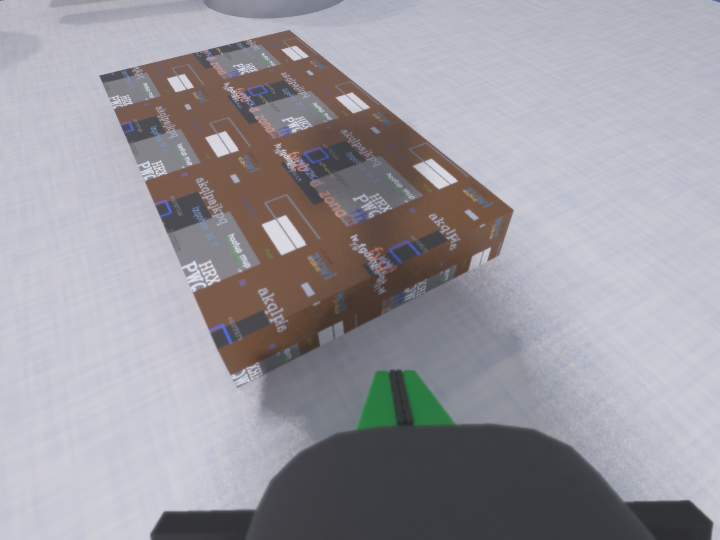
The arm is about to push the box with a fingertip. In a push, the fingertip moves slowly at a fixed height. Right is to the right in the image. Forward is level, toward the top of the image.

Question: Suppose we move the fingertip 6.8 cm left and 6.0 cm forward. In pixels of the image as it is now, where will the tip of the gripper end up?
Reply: (222, 254)

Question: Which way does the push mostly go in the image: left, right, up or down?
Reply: left

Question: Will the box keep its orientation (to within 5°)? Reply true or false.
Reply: false
